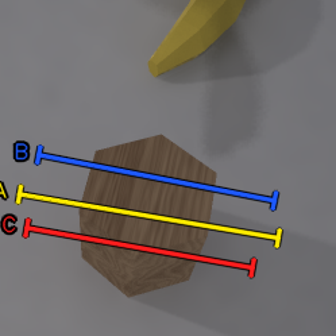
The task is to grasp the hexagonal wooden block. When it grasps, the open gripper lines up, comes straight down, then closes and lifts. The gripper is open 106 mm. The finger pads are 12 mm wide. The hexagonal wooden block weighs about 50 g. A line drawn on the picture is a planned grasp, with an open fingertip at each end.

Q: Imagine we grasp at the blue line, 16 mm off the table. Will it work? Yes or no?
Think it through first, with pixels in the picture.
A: Open fingertips: [38, 154] and [274, 200]
Way in: clear.
The fingers overlap it by 27 mm from their tips.
They only catch its edge, so the first finger pushes it aside.
Answer: No
